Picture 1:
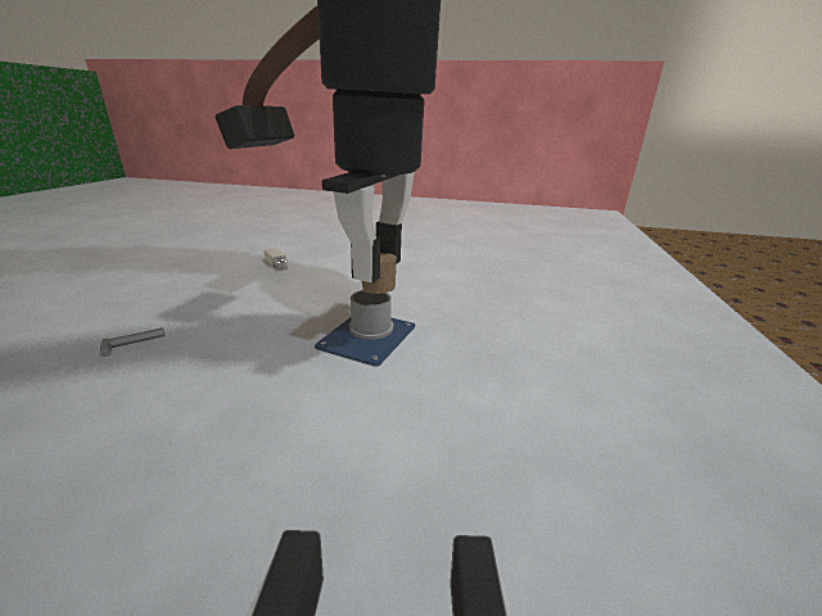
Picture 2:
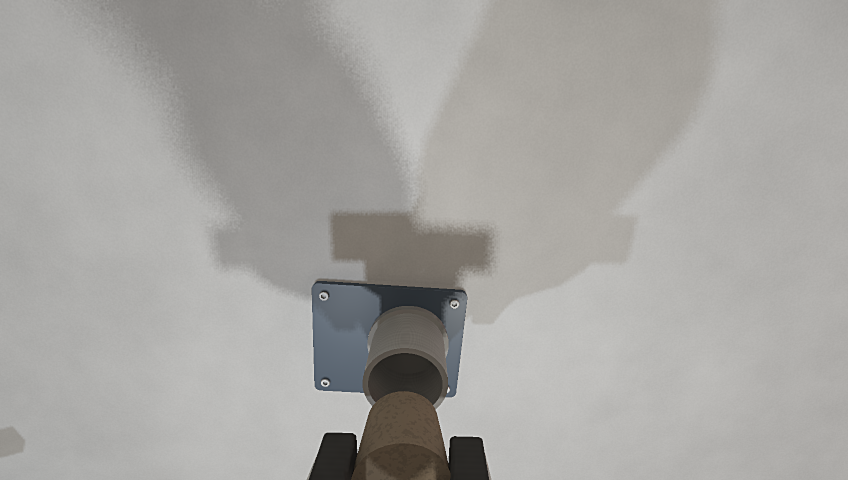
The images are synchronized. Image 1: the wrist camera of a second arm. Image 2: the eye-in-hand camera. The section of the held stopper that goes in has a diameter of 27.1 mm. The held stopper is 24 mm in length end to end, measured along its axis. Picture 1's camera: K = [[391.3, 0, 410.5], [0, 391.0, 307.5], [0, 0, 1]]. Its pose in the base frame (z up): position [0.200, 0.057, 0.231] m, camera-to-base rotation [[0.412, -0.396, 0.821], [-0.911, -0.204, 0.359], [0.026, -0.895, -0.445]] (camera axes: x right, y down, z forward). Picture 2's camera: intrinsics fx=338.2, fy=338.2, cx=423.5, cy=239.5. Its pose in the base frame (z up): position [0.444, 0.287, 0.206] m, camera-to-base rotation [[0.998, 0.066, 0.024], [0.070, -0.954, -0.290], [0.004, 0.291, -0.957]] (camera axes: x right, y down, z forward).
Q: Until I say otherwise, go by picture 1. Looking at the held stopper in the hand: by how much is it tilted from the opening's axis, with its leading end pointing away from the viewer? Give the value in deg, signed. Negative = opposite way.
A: -4
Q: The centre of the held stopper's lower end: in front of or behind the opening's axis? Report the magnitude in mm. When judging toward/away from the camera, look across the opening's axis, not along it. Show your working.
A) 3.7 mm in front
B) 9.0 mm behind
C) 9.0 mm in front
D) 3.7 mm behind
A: Picture 1: leading end at [379, 287], opening at [370, 297]
Picture 2: leading end at [402, 422], opening at [405, 385]
Let g be the gap along the axis, d the offset away from picture 1's camera, and s the offset to the right in picture 1
s ≈ 6.5 mm
In picture 1 it looks 7.1 mm out along the axis: 0.91 g + 0.42 d = 7.1
In picture 2 it looks 0.0 mm across the axis (right is positive): 0.87 d + 0.49 s = 0.0
Solving: g = 9.5 mm, d = -3.7 mm
Final answer: A
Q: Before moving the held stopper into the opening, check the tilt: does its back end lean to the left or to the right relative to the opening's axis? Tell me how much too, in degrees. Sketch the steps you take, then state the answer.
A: Leading end at [379, 287]
10 mm back along its center line: [378, 275]
If it were straight, that would be at [378, 275]
The difference has a component of 0.5 px to the left
At about 1.32 px/mm, that's 0.5 / 1.32 = 0.4 mm
Its back end leans asin(0.4 / 10) = 2° that way, so its leading end points to the right
Final answer: left, 2°
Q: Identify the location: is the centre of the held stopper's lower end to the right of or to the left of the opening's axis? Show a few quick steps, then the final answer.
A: Leading end at [379, 287], opening at [370, 297]
Gap along the axis ≈ 9.6 mm
Pushed straight in, it lands at [379, 299]
Its miss has a component of 8.4 px to the right
Scale that way ≈ 1.28 px/mm
Offset = 8.4 / 1.28 = 6.6 mm
Final answer: right
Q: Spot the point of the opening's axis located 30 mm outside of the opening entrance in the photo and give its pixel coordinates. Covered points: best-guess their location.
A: [369, 261]
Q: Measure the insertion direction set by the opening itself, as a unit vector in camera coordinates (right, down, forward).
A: [-0.03, 0.90, 0.44]
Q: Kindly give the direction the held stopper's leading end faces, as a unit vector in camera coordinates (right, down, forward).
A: [0.02, 0.92, 0.39]
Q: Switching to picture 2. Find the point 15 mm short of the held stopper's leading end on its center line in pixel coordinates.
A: [402, 458]
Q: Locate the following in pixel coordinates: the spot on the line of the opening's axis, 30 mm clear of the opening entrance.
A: [400, 458]
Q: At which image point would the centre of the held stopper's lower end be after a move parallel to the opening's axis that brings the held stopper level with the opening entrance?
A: [404, 401]
